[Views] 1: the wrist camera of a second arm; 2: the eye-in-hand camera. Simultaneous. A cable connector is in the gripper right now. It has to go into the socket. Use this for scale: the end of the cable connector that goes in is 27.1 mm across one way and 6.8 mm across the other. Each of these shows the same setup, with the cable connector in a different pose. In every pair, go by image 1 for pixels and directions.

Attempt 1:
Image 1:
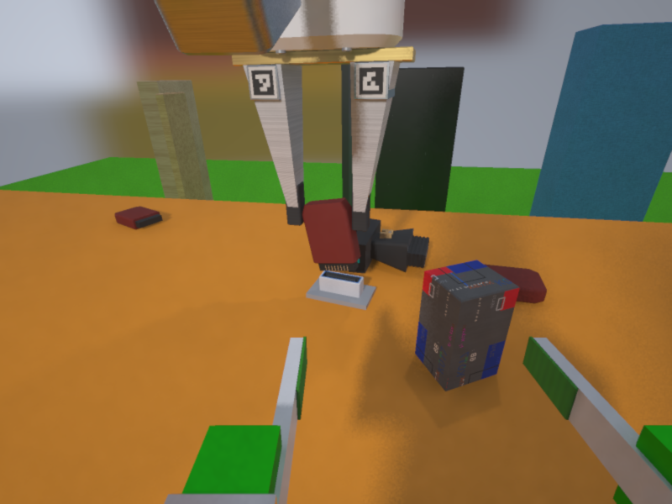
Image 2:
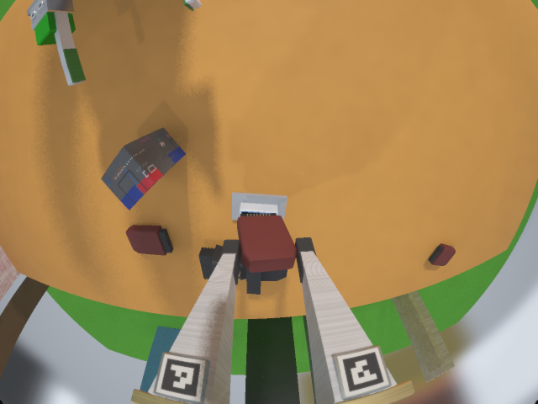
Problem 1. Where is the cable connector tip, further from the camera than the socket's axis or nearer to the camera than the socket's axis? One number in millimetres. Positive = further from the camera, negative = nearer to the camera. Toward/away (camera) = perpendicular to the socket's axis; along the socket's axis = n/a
-6.4

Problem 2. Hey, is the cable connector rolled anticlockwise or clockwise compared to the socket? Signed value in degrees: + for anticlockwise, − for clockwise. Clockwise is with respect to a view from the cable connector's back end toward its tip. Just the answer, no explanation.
-1

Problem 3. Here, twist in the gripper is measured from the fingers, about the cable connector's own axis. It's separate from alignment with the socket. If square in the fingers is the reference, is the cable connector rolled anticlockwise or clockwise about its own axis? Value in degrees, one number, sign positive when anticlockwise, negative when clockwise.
-8

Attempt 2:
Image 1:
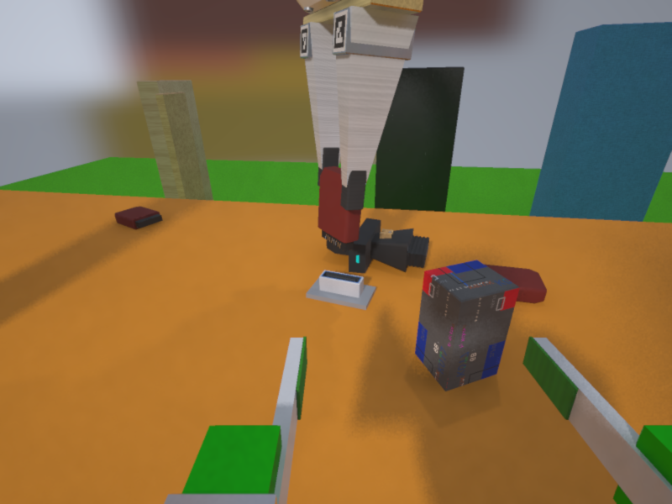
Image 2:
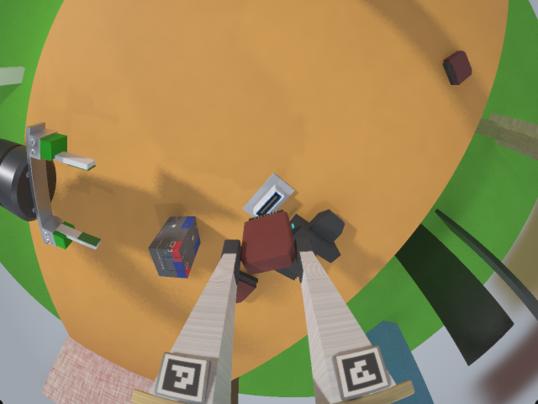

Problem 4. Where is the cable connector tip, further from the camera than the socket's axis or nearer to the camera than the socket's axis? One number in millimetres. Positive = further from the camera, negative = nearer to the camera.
-3.9

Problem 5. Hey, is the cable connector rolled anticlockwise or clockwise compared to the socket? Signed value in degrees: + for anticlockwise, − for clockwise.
-32

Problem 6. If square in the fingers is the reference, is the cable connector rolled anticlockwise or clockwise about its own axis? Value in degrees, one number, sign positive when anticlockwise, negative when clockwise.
16

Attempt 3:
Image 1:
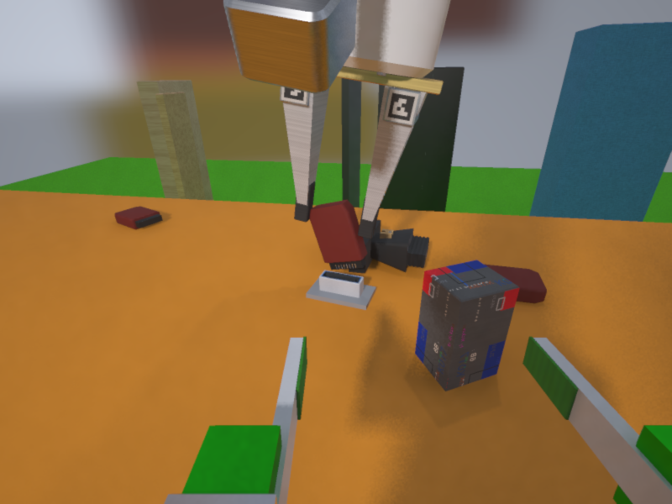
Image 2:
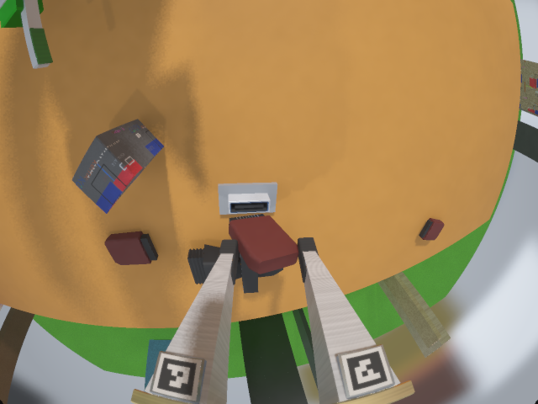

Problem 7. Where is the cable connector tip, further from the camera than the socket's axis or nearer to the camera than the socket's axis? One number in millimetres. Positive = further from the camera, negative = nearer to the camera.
6.2

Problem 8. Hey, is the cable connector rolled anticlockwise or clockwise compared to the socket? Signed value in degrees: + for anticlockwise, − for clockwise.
-6

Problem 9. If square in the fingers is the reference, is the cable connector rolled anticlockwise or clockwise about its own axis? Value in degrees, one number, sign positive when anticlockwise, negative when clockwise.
-11
